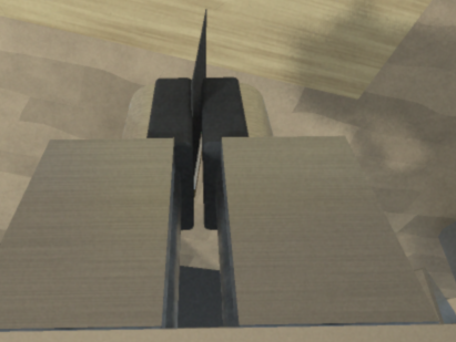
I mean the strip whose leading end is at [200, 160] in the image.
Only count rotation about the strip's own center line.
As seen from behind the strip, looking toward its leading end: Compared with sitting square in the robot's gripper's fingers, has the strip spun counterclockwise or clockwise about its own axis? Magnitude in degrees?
clockwise, 8.0°
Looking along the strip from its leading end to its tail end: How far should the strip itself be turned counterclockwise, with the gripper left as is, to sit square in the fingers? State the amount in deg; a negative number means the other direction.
-8.0
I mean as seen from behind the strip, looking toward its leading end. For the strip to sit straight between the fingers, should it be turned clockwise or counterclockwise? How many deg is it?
counterclockwise, 8.0°
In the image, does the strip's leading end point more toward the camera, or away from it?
away
